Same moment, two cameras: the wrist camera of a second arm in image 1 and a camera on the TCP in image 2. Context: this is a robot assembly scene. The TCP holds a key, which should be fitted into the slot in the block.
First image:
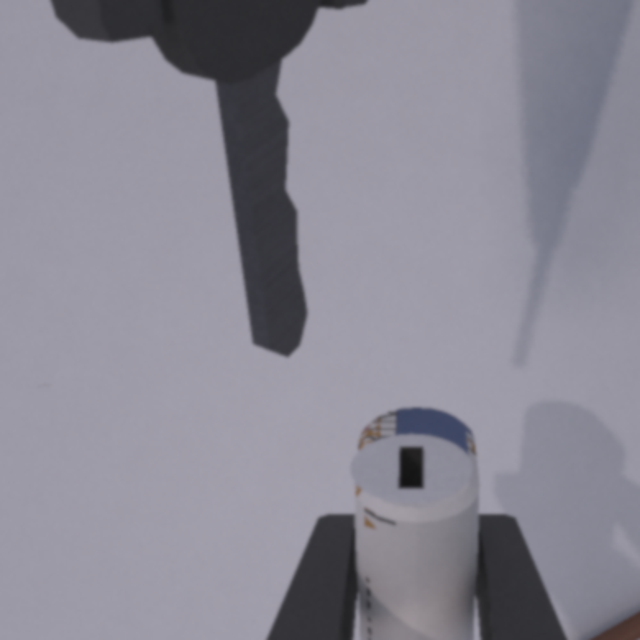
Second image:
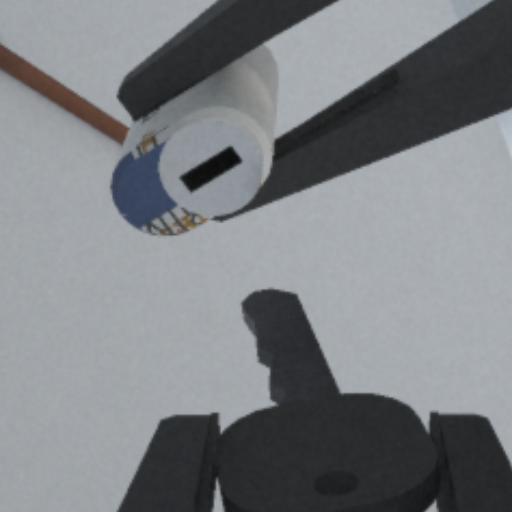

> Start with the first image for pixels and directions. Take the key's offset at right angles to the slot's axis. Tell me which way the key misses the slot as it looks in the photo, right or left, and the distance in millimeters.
Left, 13.2 millimeters
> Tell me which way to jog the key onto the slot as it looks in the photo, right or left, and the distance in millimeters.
Right, 13.2 millimeters
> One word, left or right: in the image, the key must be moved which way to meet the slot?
right
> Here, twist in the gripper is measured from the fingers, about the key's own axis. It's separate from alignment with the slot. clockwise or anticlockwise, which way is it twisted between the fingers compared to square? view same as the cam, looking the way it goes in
anticlockwise
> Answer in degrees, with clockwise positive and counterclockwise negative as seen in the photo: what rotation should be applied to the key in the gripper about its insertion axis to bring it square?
+6°
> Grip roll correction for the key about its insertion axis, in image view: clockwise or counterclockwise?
clockwise
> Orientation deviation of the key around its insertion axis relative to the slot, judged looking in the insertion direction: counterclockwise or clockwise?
clockwise
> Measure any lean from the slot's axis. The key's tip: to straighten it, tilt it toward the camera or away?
Toward, by 13°.
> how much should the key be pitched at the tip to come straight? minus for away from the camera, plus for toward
+13°
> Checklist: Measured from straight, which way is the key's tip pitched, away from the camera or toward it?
The tip is pitched 13° away from the camera.
